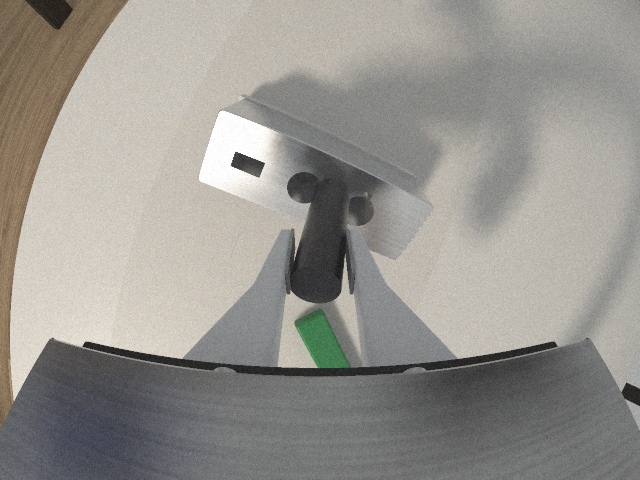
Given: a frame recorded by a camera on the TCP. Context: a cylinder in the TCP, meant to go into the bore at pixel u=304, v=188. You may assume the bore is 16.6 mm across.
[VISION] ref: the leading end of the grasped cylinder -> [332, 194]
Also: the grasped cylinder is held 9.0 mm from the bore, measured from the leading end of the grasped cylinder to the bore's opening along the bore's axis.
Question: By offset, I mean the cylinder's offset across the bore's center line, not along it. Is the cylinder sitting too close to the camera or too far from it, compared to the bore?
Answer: Too close
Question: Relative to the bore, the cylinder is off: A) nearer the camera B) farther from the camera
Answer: A
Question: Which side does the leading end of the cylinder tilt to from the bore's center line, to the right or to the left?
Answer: Right
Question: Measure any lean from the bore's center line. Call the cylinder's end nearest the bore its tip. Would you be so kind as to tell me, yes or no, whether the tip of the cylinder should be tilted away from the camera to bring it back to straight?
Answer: Yes
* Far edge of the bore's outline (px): [304, 203]
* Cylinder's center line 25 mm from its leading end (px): [325, 227]
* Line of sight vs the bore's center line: 23.6°
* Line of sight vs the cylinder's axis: 30.6°
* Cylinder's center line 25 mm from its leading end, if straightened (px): [334, 221]
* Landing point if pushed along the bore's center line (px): [331, 186]
